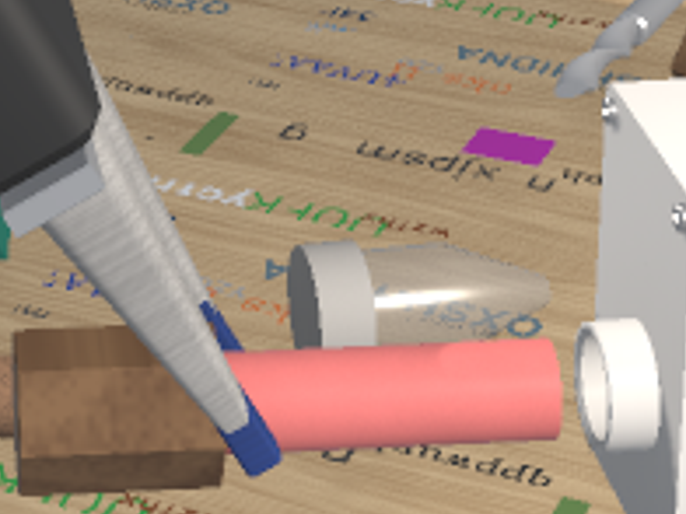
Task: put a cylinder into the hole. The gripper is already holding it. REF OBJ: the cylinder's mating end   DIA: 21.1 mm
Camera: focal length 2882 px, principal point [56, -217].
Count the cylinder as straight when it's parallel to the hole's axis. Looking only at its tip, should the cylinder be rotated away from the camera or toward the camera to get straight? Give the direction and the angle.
Away from the camera, 2°
